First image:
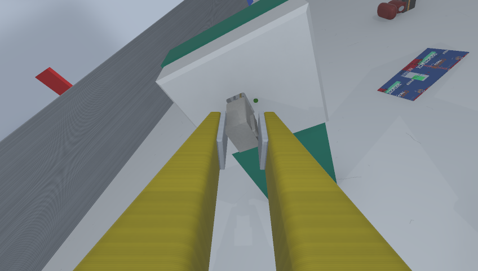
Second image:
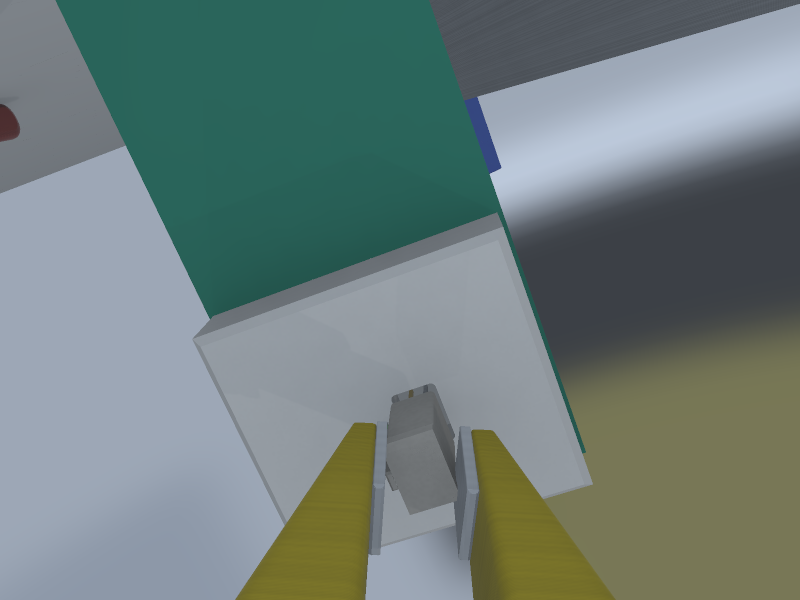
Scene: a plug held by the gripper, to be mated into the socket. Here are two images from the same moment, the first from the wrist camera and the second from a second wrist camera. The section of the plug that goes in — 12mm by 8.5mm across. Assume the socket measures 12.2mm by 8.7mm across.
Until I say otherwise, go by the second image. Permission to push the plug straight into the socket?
Yes. It's lined up and straight, so slide it straight in.

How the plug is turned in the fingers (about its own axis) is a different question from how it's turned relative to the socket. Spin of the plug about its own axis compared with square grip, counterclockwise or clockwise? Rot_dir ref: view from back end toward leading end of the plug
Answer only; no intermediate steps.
counterclockwise

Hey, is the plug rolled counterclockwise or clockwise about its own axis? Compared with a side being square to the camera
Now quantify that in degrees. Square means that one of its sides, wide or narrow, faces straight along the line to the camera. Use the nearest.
counterclockwise, 22.6 deg

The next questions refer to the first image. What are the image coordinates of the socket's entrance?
(240, 106)

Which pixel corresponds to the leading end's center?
(241, 110)

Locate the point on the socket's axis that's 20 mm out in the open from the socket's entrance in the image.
(243, 139)

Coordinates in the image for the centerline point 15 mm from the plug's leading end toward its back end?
(242, 135)

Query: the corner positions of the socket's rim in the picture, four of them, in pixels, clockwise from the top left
(225, 99), (244, 91), (255, 112), (237, 119)

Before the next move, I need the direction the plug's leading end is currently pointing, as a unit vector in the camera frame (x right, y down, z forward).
[-0.05, -0.70, 0.71]

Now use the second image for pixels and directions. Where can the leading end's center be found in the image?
(422, 424)

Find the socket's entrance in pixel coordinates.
(423, 417)

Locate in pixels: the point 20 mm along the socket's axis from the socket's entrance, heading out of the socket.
(420, 474)

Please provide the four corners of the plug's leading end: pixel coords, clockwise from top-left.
(389, 403), (433, 389), (455, 445), (412, 458)

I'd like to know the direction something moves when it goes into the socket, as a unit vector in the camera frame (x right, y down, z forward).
[0.05, -0.30, 0.95]

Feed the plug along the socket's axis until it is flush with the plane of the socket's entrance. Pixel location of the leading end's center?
(423, 417)

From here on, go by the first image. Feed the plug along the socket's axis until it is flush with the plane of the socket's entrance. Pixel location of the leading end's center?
(240, 106)
